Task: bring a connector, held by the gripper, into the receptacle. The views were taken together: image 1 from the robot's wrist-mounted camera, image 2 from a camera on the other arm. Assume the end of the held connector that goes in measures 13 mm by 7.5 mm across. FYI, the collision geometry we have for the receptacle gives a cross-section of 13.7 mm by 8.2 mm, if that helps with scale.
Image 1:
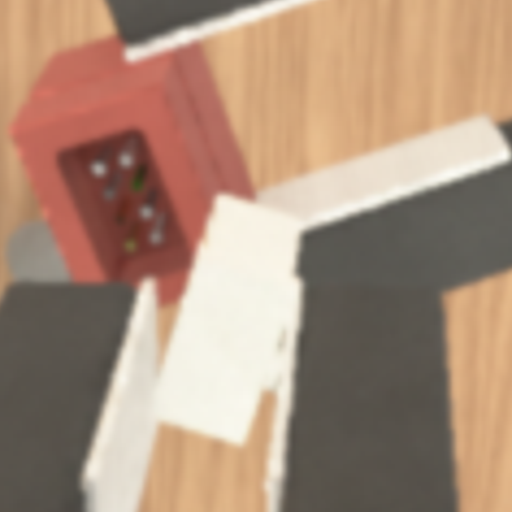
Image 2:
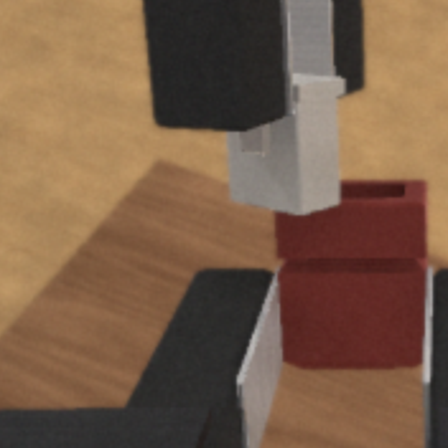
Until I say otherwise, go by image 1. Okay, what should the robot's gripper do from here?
Roll the connector 36.4 degrees counterclockwise, as seen from its back end. Shift the connector 11 mm left and 3 mm toward the camera. Then push it straight in.
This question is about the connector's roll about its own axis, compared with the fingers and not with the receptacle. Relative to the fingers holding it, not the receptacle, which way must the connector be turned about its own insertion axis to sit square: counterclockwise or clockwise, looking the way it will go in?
Counterclockwise
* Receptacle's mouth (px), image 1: (125, 210)
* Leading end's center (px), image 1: (238, 270)
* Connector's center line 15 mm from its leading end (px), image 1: (221, 348)
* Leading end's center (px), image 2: (285, 203)
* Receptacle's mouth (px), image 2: (354, 190)
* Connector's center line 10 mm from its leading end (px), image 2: (281, 125)
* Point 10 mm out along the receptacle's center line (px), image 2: (351, 117)
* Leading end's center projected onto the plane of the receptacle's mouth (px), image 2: (285, 204)
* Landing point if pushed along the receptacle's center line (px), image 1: (238, 270)
